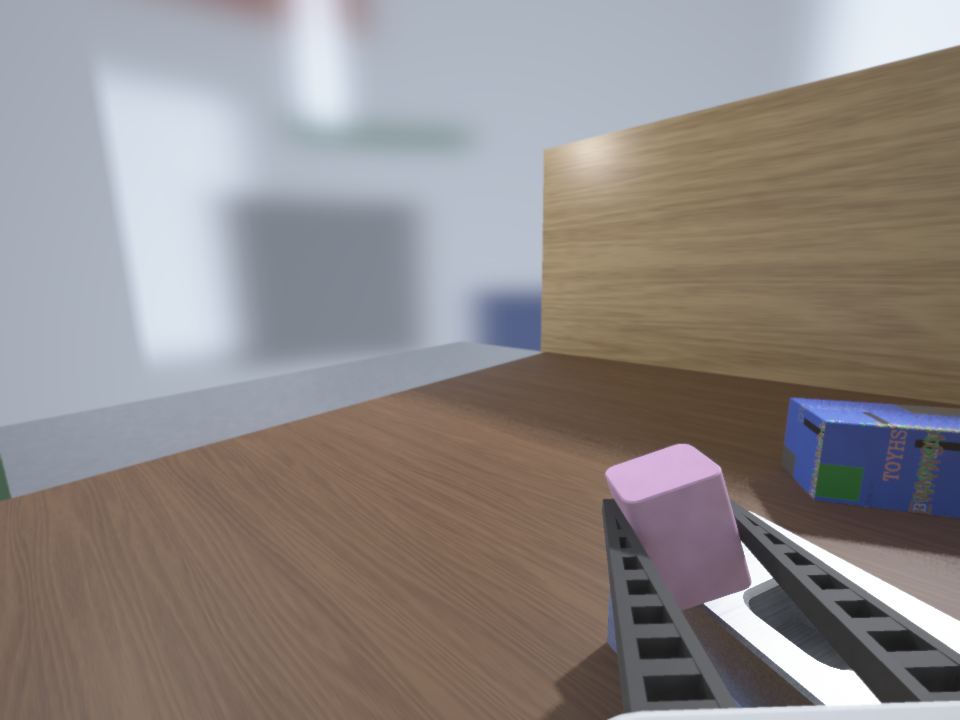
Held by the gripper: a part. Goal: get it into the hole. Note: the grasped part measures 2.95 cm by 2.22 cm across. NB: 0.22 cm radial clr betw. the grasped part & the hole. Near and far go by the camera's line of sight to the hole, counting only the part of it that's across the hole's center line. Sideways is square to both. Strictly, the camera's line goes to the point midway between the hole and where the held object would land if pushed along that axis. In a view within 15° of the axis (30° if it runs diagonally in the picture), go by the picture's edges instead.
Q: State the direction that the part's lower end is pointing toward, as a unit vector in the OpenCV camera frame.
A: [0.34, 0.93, 0.16]

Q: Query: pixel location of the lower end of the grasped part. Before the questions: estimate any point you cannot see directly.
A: x=690, y=575

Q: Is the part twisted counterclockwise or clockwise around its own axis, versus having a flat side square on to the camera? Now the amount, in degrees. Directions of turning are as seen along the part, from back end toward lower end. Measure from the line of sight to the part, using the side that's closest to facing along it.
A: Counterclockwise, 17°

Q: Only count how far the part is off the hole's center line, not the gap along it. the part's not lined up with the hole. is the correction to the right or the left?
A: to the right

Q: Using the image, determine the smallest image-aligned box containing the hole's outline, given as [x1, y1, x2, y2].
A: [739, 568, 905, 672]

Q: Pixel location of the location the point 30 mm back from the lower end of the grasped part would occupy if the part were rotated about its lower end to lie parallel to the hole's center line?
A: x=698, y=489

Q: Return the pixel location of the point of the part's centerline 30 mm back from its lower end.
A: x=665, y=494

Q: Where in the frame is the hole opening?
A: x=818, y=612

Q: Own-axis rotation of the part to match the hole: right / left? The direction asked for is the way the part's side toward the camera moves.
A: Right

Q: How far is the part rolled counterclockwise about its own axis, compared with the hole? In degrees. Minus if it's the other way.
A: -21
